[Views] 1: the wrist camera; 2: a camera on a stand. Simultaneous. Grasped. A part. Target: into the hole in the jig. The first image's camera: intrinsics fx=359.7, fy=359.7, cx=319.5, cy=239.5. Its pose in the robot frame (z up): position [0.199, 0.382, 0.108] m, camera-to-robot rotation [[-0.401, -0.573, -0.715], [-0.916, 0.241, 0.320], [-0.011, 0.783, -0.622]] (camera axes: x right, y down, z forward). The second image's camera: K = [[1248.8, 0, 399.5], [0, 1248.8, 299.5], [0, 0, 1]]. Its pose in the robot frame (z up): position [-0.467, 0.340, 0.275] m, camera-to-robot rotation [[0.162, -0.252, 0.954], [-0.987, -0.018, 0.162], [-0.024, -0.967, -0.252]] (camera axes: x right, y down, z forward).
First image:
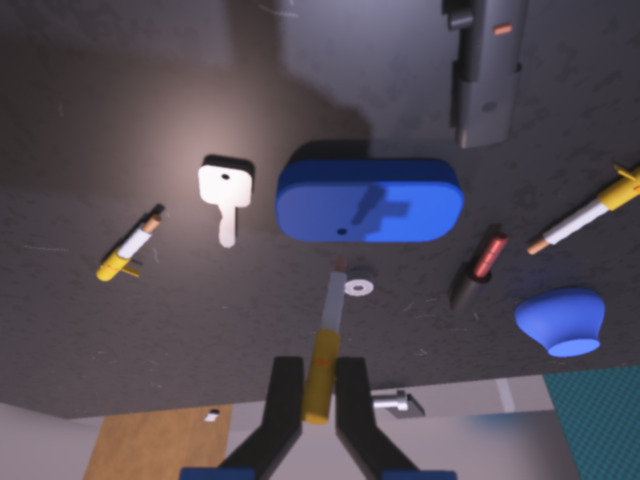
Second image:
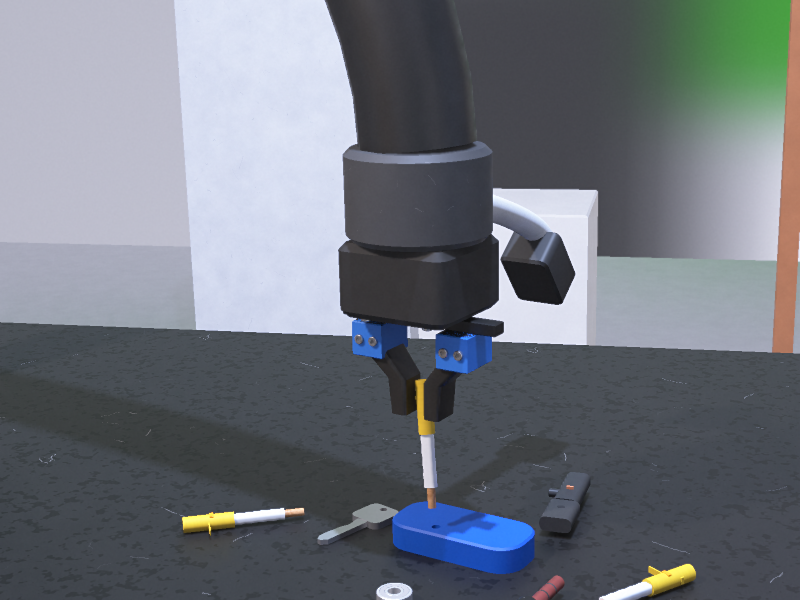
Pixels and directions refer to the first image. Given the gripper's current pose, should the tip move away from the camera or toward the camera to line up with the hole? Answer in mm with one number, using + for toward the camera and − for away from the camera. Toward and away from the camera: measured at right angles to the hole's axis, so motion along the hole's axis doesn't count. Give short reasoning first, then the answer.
The first image: tip at (342, 257), hole at (342, 231)
The second image: tip at (432, 507), hole at (436, 526)
Let g be the gap along the axis, d the offset away from the first image's camera, and s the offset to the right in the first image
s ≈ -0.3 mm
In the first image it looks 10.3 mm out along the axis: 0.77 g + 0.64 d = 10.3
In the second image it looks 9.0 mm out along the axis: 0.91 g - 0.37 d - 0.2 s = 9.0
Solving: g = 11.0 mm, d = 2.9 mm
Answer: 2.9

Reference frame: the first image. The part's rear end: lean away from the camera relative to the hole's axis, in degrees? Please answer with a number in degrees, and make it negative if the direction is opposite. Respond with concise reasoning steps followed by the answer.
If it were straight, the part would be seen about 54° from end-on
It's seen about 45° from end-on
Its rear end leans 54 - 45 = 9° toward the camera, so its tip points away from the camera
Answer: -9

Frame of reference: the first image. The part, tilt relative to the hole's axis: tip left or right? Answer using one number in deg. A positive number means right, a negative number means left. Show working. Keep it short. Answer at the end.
Tip at (342, 257)
50 mm back along its center line: (321, 375)
If it were straight, that would be at (346, 387)
The difference has a component of 24.1 px left
At about 3.28 px/mm, that's 24.1 / 3.28 = 7.3 mm
Its rear end leans asin(7.3 / 50) = 8° that way, so its tip points right
Answer: 8
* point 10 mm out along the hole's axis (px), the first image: (342, 251)
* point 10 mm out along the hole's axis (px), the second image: (435, 507)
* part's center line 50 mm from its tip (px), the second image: (425, 405)
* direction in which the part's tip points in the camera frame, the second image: [0.07, 1.00, 0.04]
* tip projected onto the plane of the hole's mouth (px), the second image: (432, 528)
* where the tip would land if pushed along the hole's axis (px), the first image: (341, 236)
